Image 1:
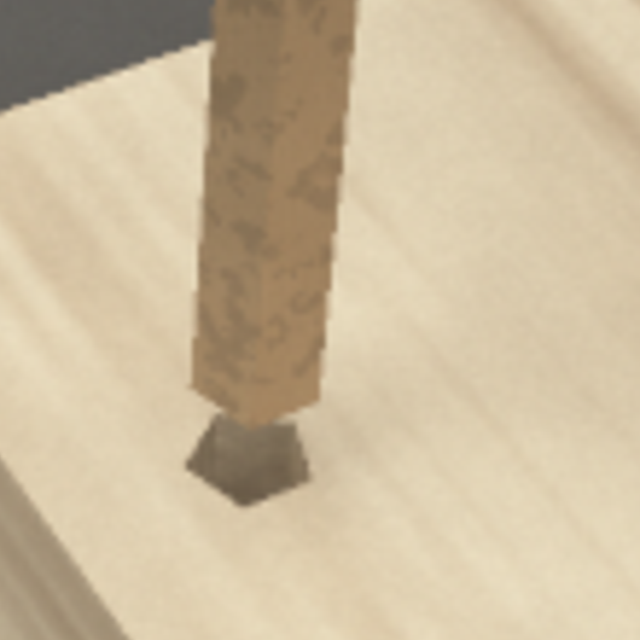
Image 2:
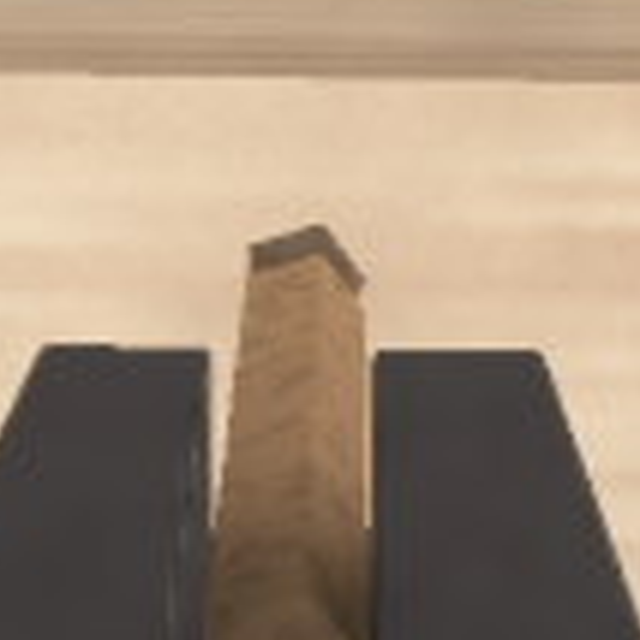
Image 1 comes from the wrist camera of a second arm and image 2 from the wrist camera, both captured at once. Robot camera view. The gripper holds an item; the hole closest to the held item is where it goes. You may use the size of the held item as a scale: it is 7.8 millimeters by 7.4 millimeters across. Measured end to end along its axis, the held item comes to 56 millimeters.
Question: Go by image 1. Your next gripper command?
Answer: It's lined up and straight, so guide it straight in.
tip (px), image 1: [256, 380]
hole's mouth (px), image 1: [250, 458]
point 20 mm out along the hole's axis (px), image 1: [268, 226]
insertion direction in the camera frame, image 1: [-0.05, 0.68, 0.73]
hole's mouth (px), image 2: [302, 281]
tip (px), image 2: [299, 312]
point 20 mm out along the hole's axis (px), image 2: [296, 375]
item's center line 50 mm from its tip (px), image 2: [281, 622]
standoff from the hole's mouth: 7.0 mm
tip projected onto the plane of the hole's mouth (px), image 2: [301, 282]
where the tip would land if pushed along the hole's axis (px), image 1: [250, 458]
